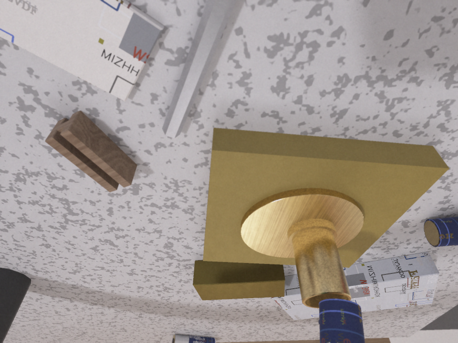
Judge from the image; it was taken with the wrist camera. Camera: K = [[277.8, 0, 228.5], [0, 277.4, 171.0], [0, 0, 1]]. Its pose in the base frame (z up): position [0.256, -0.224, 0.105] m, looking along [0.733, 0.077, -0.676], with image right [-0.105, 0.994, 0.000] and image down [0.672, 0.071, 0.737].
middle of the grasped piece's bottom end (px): [339, 305]
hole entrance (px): [326, 301]
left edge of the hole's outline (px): [305, 303]
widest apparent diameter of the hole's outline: 44 px
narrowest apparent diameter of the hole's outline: 13 px
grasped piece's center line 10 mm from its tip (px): [341, 328]
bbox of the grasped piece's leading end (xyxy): [319, 297, 360, 312]
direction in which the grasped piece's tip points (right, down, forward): [0.19, -0.74, 0.65]
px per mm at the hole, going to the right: 2.1
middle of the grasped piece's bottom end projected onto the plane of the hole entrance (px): [337, 296]

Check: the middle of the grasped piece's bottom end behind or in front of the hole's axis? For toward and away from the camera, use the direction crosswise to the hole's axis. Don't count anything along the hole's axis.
in front

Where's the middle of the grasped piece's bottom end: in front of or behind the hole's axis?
in front

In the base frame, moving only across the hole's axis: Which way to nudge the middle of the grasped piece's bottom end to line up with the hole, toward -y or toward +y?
-y

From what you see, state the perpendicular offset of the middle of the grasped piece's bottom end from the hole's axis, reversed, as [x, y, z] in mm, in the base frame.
[6.7, -2.8, 0.0]

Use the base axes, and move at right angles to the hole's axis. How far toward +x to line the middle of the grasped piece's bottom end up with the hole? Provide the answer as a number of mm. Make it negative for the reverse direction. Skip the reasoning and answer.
+6.7

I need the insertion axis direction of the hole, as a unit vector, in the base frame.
[0.00, 0.00, -1.00]

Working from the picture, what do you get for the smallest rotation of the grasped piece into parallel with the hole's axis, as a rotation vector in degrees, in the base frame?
[-11, -2, 0]
